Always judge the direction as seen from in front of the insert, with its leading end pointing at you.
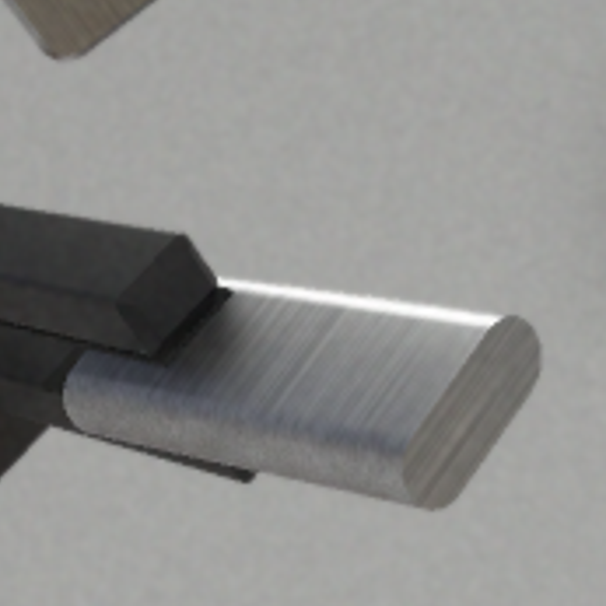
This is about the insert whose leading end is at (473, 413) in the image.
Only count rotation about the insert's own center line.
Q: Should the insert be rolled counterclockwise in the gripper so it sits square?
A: no

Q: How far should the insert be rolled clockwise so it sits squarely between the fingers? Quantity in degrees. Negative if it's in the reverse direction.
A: +5
